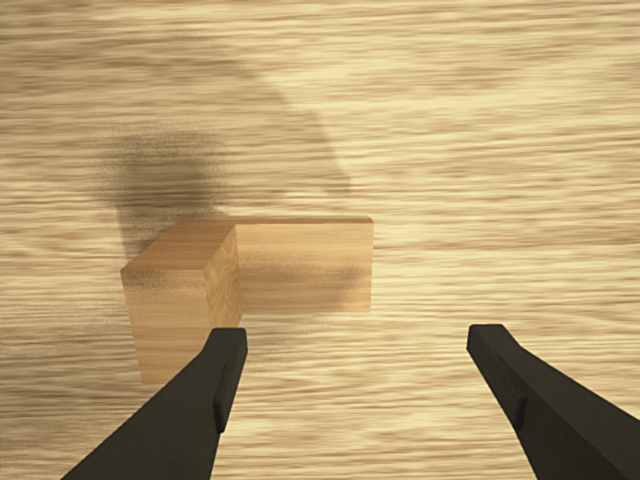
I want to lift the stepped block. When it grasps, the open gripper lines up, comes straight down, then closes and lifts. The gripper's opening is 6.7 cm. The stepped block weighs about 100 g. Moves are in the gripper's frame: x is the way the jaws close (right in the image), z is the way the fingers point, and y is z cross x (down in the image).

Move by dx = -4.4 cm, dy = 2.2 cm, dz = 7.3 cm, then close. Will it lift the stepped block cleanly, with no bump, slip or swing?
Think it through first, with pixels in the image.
Open fingertips: (190, 296) and (322, 294)
Their height above the table: 3.6 cm
Way in: a finger hits the stepped block at (138, 328).
Answer: No
